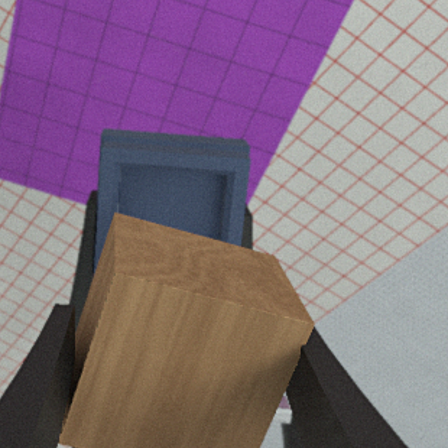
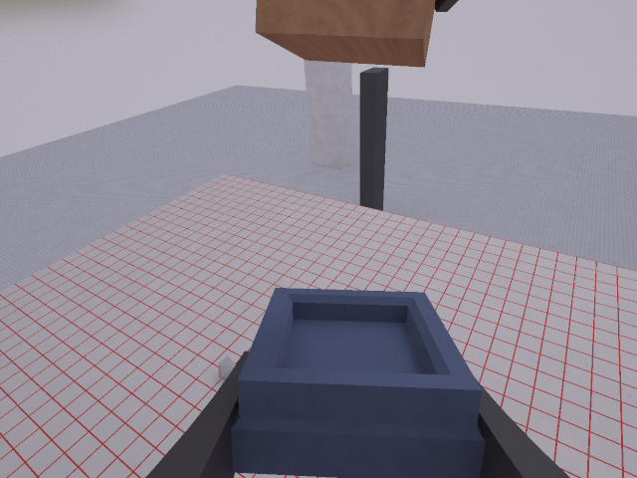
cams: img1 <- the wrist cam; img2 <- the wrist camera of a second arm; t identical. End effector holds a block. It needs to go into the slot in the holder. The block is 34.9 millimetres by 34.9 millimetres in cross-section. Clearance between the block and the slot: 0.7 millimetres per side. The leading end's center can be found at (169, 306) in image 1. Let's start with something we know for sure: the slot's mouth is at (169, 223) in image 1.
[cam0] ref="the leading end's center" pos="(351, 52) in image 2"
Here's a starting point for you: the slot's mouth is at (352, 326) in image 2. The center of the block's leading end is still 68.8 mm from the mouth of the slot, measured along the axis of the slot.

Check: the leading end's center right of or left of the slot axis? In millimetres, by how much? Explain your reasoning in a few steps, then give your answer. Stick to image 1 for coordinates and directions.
Leading end at (169, 306), slot at (169, 223)
Gap along the axis ≈ 68.8 mm
Pushed straight in, it lands at (164, 196)
Its miss has a component of 3.7 px left
Scale that way ≈ 2.95 px/mm
Offset = 3.7 / 2.95 = 1.3 mm
Answer: left, 1.3 mm
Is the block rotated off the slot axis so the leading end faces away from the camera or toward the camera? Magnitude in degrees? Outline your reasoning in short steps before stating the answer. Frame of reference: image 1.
If it were straight, the block would be seen about 31° from end-on
It's seen about 34° from end-on
Its rear end leans 34 - 31 = 3° away from the camera, so its leading end points toward the camera
Answer: toward, 3 deg
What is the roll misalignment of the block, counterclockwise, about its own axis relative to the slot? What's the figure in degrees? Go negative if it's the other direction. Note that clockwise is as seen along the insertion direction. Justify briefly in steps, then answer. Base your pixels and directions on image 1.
Across its leading end, its midline runs from (90, 286) to (246, 326)
Matched to the slot, that would run from (87, 302) to (250, 309)
So it's rolled about 13° clockwise
Answer: -13
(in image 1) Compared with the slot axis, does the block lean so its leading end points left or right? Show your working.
Leading end at (169, 306)
20 mm back along its center line: (181, 373)
If it were straight, that would be at (172, 367)
The difference has a component of 8.2 px right
At about 5.69 px/mm, that's 8.2 / 5.69 = 1.4 mm
Its rear end leans asin(1.4 / 20) = 4° that way, so its leading end points left
Answer: left
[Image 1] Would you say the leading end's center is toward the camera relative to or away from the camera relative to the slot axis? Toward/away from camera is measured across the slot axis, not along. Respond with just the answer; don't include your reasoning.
toward
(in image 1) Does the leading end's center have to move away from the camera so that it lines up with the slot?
yes
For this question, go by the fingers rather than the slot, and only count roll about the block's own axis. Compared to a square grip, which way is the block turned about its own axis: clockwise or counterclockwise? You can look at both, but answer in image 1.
clockwise
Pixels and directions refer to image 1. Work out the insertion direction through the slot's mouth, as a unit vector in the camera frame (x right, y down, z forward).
[0.05, -0.19, 0.98]
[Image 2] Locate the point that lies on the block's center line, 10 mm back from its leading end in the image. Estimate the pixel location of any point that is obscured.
(356, 5)
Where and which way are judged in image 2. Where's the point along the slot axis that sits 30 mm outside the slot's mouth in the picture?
(357, 216)
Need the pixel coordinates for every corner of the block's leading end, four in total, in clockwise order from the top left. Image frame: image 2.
(255, 32), (423, 39), (424, 67), (305, 60)
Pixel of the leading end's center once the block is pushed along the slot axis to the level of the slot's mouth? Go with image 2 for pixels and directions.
(342, 310)
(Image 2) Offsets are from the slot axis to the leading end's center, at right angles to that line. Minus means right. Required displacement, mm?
-3.0 mm
